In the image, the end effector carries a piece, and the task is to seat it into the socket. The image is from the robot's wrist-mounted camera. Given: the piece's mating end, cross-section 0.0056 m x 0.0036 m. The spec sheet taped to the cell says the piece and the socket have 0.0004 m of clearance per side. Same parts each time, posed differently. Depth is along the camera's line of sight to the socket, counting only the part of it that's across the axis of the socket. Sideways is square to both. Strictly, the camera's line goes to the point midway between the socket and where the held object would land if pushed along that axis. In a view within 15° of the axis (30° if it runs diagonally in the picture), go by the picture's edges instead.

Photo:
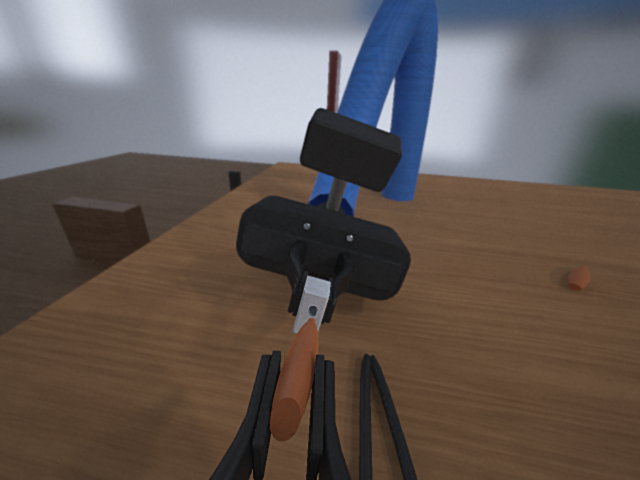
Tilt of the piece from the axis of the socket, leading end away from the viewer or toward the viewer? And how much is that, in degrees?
14° away

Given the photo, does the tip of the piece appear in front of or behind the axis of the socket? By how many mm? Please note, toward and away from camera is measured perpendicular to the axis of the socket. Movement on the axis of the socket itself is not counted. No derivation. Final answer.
3 mm in front

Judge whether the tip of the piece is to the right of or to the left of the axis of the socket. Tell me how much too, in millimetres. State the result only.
0 mm

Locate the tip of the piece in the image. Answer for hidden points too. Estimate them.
[311, 323]

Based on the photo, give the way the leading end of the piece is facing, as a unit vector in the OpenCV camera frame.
[0.07, -0.07, 1.00]

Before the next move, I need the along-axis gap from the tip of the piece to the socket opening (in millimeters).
14

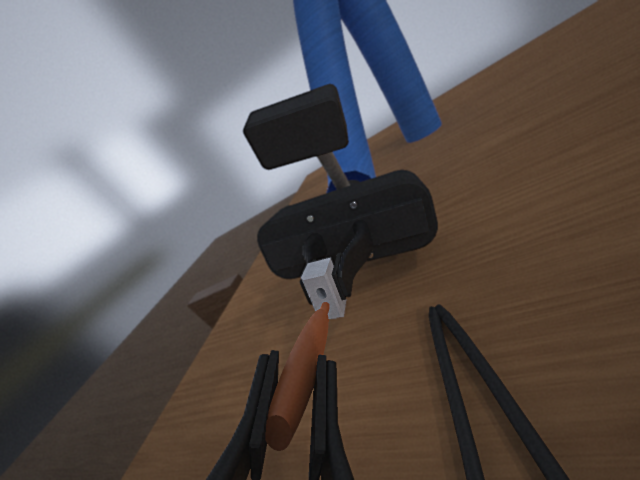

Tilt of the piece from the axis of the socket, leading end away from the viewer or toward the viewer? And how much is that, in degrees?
7° away

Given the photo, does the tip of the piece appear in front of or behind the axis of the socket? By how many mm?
2 mm in front

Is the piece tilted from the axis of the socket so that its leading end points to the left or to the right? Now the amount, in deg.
3° right

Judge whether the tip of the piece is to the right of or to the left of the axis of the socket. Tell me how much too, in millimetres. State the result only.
4 mm right

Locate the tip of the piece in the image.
[325, 307]

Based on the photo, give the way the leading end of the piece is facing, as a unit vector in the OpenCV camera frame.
[0.21, -0.27, 0.94]

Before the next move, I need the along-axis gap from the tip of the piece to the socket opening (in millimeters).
12

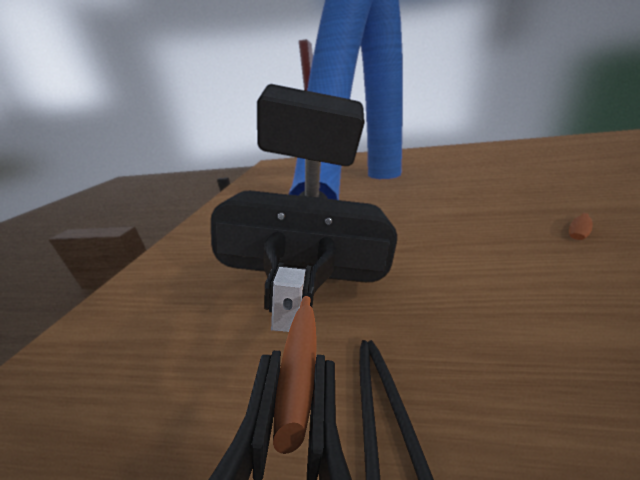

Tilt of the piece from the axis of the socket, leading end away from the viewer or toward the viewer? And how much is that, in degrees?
1° away

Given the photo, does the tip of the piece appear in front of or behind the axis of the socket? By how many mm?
5 mm in front

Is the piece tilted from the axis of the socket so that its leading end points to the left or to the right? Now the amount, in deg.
1° left

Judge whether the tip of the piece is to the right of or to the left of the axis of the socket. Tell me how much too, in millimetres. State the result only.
8 mm right

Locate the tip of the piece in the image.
[305, 301]

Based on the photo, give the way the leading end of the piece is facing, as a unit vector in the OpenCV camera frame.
[0.02, -0.33, 0.94]

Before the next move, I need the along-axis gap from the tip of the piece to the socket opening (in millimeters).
2

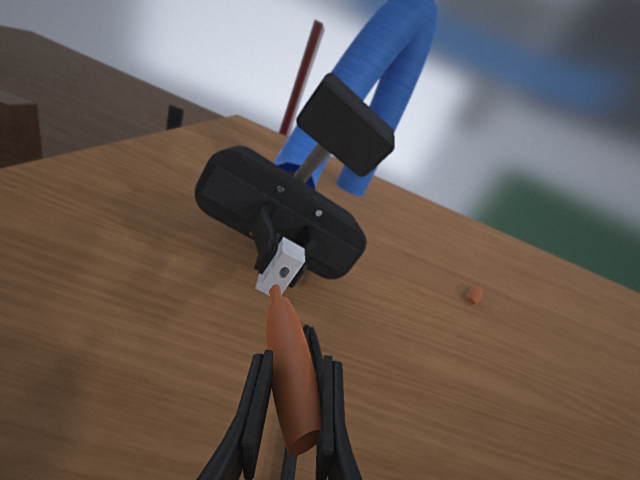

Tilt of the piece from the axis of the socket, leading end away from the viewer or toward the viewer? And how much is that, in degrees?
5° toward

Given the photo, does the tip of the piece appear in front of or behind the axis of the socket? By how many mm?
2 mm in front

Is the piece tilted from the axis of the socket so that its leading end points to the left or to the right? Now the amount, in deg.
12° left

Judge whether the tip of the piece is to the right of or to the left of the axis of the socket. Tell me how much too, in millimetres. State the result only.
4 mm left

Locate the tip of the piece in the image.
[274, 289]

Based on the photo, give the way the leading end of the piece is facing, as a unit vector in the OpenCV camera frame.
[-0.27, -0.48, 0.83]

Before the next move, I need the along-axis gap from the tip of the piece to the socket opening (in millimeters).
19

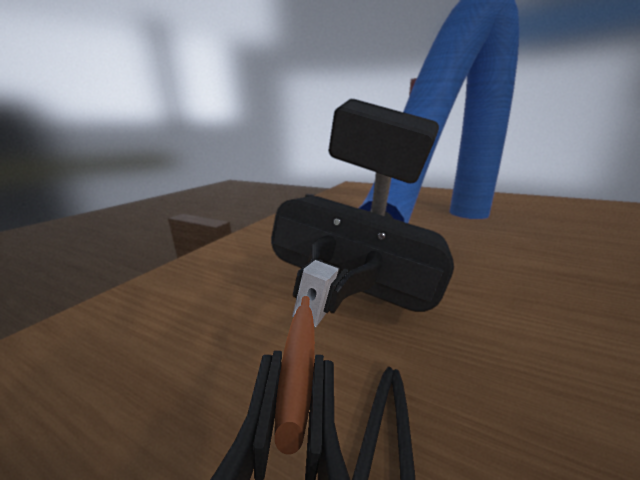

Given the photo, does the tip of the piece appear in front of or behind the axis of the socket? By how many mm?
0 mm

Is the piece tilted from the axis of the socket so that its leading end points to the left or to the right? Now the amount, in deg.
19° left

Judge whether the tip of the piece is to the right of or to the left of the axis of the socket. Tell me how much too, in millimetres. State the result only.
0 mm

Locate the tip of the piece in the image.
[305, 301]

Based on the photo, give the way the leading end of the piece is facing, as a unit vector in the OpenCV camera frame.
[0.02, -0.33, 0.94]

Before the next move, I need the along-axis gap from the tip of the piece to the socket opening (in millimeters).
8

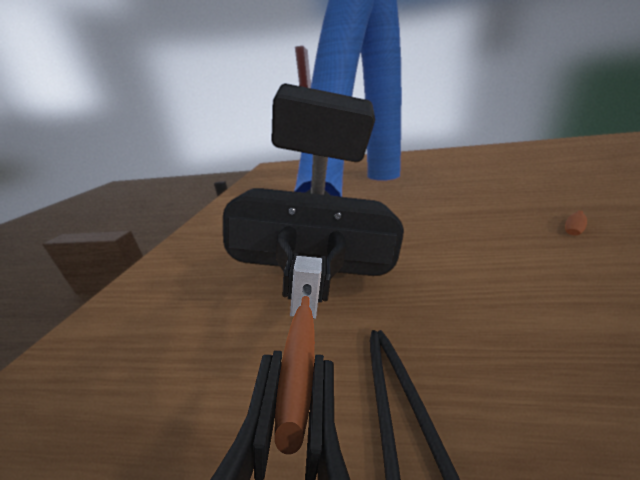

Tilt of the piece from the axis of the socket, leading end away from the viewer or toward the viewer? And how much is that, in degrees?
0°

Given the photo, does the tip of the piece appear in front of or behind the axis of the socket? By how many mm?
0 mm

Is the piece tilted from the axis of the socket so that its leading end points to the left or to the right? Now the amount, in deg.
0°

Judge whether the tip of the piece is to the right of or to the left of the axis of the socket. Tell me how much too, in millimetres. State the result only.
0 mm

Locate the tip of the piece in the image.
[305, 301]

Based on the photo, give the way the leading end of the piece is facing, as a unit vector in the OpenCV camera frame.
[0.02, -0.33, 0.94]

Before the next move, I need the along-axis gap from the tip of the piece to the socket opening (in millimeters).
10

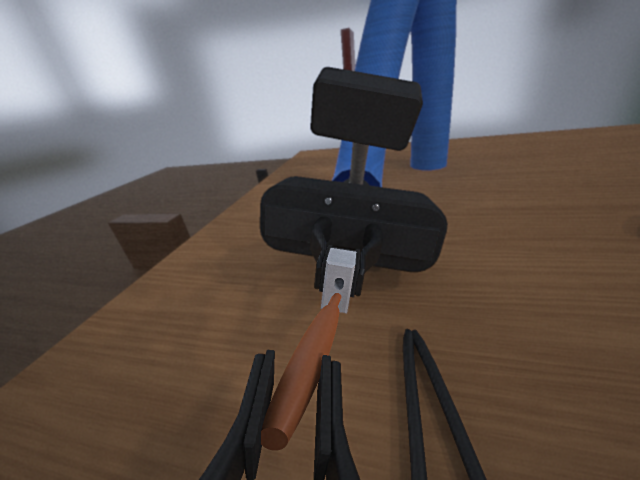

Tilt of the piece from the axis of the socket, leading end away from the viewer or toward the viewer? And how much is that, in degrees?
4° toward

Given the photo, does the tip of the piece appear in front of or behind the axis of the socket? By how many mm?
1 mm behind

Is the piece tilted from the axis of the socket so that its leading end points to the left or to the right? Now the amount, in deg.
9° right

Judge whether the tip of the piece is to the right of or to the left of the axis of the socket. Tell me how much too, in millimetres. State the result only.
0 mm

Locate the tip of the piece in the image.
[336, 297]

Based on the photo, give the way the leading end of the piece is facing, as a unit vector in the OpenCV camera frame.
[0.31, -0.39, 0.87]

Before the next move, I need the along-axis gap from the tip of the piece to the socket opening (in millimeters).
10

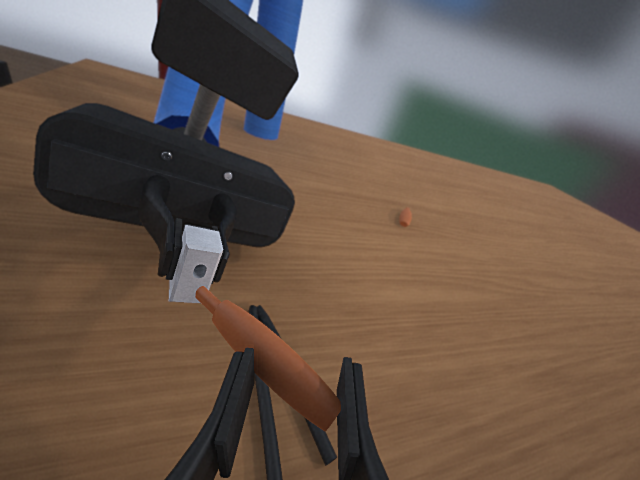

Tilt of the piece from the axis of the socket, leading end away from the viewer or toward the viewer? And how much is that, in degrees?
14° toward

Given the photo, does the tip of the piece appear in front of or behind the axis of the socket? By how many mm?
2 mm behind

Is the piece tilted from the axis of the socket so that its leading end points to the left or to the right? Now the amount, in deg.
32° left

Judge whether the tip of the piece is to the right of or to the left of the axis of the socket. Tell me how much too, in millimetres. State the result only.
1 mm left

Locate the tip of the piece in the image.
[199, 291]

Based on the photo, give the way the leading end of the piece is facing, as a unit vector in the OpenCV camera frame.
[-0.78, -0.54, 0.32]

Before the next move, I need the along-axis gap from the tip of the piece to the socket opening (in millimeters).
10
